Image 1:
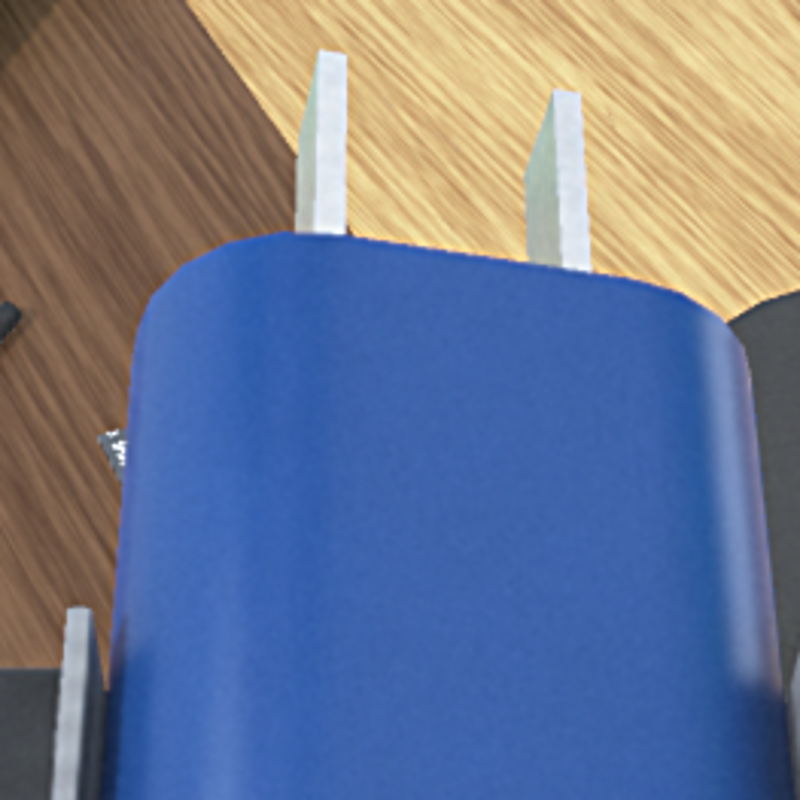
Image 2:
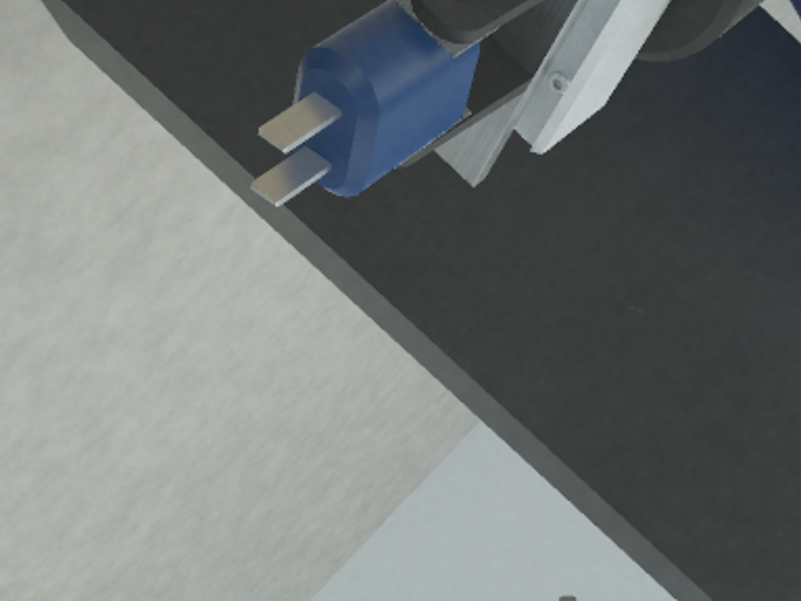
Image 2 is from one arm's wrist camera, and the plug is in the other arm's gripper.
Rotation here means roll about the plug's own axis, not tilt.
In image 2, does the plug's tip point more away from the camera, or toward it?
Toward

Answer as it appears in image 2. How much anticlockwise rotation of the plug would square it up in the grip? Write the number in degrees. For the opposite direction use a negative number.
-12

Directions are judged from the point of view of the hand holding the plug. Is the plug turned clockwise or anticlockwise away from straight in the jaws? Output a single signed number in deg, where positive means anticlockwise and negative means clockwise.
-12

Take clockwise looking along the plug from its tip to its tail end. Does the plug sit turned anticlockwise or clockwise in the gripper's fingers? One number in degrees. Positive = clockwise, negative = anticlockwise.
-12

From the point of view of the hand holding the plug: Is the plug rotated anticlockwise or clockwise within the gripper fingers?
Clockwise
